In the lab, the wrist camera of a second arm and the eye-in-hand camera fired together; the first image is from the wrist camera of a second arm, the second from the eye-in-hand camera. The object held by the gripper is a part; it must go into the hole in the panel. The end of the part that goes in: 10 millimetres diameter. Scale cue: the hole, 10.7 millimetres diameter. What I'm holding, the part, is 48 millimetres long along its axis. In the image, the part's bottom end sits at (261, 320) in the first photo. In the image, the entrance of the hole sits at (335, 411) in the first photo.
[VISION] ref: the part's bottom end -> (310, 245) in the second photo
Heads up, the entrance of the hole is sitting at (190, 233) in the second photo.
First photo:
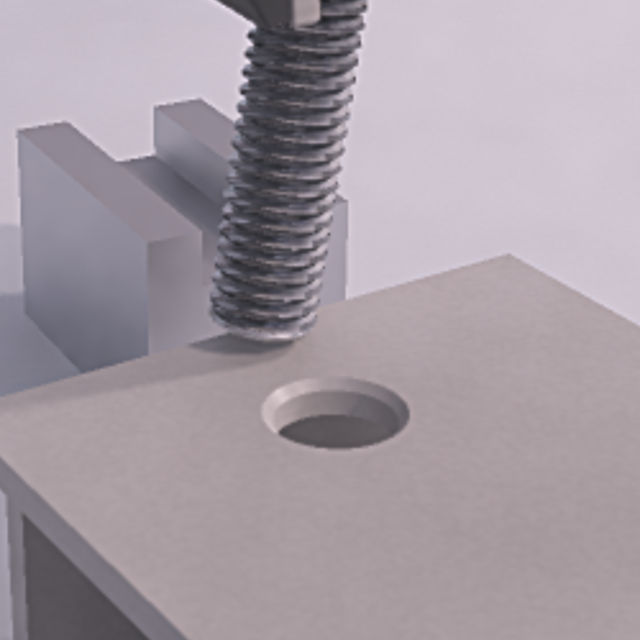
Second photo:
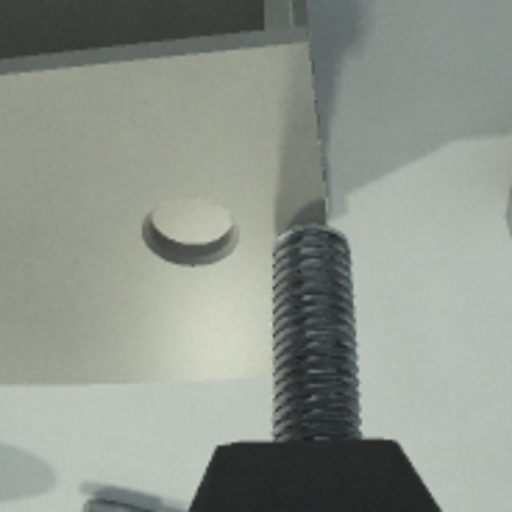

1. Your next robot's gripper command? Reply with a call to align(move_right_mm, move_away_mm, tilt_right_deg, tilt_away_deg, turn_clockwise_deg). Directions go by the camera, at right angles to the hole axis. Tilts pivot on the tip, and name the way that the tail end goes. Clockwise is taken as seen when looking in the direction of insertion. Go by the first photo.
align(6.6, -13.5, -8, -4, 0)
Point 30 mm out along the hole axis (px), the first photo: (344, 71)
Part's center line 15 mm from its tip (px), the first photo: (285, 162)
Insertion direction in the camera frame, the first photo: [-0.02, 0.92, 0.40]
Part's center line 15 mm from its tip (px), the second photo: (314, 352)
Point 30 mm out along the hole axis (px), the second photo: (174, 442)
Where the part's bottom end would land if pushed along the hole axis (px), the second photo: (310, 235)
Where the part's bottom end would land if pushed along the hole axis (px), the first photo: (261, 337)
